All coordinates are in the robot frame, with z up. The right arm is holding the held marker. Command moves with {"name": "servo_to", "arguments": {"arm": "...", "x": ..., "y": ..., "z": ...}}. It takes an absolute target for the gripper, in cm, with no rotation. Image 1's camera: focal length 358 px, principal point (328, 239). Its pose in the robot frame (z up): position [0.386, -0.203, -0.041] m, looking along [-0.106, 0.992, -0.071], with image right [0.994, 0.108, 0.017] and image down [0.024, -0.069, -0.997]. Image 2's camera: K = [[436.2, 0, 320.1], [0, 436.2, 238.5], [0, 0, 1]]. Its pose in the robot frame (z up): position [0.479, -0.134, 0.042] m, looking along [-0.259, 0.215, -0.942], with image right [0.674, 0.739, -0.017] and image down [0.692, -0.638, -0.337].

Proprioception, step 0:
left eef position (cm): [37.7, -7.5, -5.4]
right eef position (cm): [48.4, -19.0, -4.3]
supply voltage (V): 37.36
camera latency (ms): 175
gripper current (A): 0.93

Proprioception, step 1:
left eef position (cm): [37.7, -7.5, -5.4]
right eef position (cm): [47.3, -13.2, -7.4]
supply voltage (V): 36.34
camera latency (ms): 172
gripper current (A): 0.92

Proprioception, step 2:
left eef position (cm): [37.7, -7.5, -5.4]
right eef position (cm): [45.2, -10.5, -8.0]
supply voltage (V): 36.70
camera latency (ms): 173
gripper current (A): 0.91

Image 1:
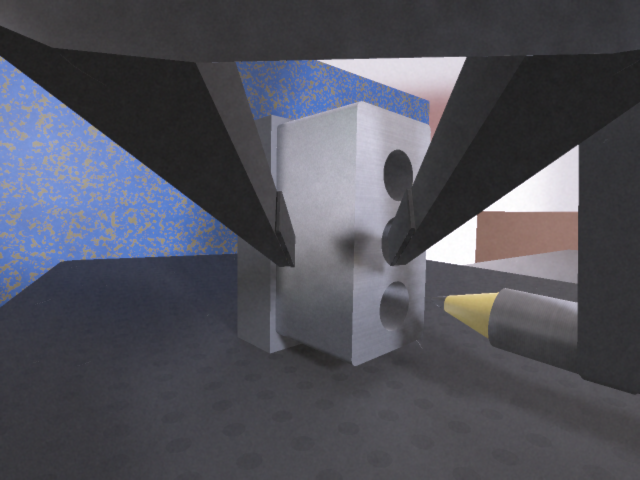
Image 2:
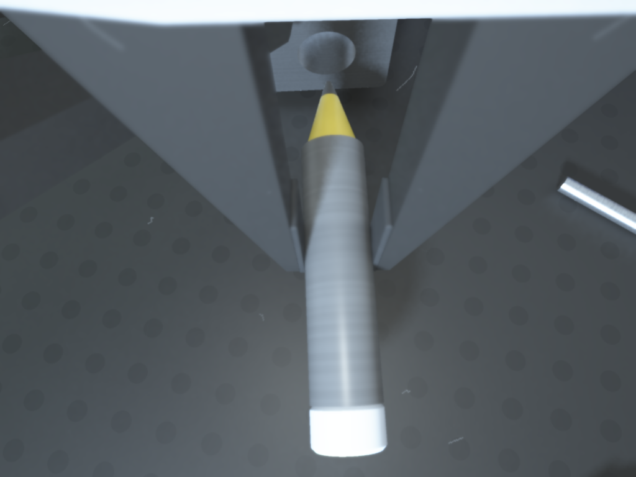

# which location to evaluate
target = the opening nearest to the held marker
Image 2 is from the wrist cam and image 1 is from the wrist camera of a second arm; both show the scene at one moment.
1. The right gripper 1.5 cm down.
{"name": "servo_to", "arguments": {"arm": "right", "x": 45.2, "y": -10.5, "z": -9.5}}
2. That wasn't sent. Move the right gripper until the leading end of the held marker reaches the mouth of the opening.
{"name": "servo_to", "arguments": {"arm": "right", "x": 43.9, "y": -9.4, "z": -8.6}}
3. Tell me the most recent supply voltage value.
36.70 V
